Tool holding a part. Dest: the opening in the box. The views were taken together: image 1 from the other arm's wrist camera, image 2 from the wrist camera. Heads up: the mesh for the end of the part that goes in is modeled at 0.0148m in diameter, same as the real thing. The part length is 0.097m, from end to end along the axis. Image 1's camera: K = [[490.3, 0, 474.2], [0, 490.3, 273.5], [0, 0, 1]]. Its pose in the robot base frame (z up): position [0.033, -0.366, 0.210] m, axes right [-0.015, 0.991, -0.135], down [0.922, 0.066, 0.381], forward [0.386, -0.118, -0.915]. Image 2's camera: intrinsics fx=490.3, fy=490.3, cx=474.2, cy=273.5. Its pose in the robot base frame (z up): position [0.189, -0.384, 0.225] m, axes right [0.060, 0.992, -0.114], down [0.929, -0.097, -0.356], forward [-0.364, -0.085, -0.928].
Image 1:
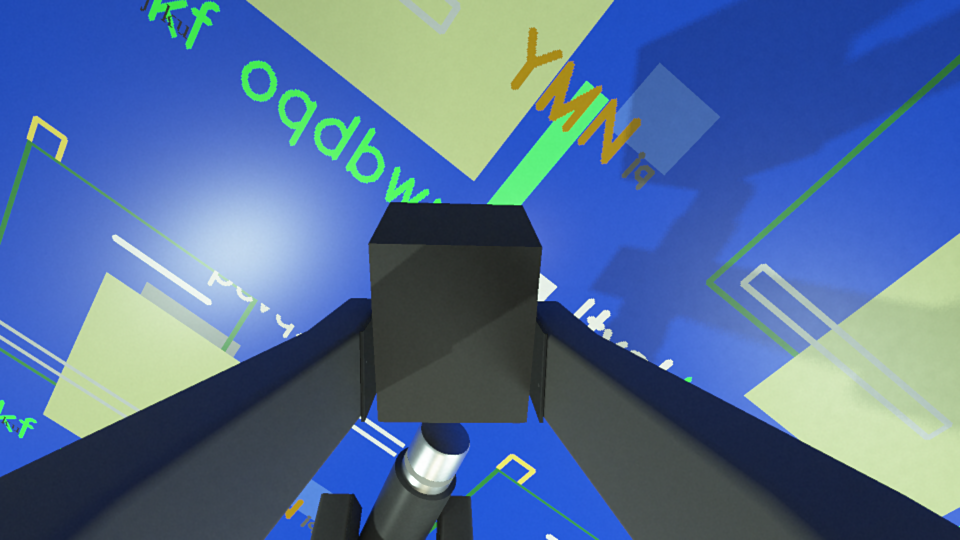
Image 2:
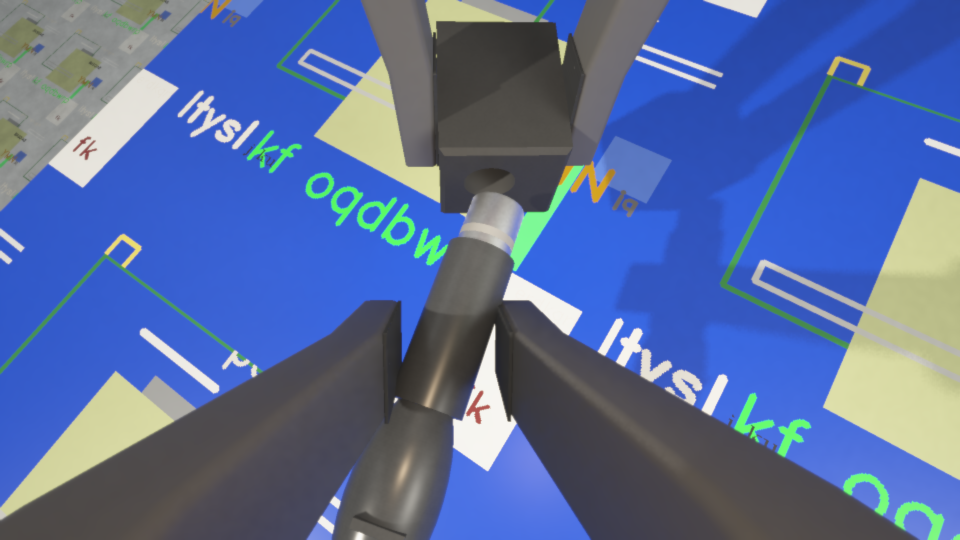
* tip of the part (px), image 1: [445, 434]
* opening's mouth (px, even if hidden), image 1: [440, 389]
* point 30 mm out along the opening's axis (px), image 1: [440, 475]
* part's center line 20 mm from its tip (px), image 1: [419, 483]
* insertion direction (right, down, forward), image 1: [0.03, -0.92, -0.38]
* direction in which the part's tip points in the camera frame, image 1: [0.39, -0.83, -0.39]
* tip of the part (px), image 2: [498, 206]
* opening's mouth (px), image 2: [489, 182]
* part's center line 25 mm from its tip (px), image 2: [469, 288]
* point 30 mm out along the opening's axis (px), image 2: [495, 278]
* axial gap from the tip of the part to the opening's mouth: 11 mm
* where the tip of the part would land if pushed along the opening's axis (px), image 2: [496, 173]
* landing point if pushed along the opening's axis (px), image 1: [446, 401]
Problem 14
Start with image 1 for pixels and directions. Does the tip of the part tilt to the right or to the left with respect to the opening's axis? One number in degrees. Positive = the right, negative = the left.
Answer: 21
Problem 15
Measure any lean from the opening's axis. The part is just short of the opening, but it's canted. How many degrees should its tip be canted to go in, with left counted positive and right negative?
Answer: +21°
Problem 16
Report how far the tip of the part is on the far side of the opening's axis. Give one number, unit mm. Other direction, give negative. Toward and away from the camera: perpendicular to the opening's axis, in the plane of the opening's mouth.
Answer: -5
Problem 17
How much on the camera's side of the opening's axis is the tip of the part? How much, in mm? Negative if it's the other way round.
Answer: 5
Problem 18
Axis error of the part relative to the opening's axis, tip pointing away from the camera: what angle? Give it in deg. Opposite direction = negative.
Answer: -4
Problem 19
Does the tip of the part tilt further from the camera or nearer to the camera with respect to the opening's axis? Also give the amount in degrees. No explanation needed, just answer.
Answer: 4° nearer
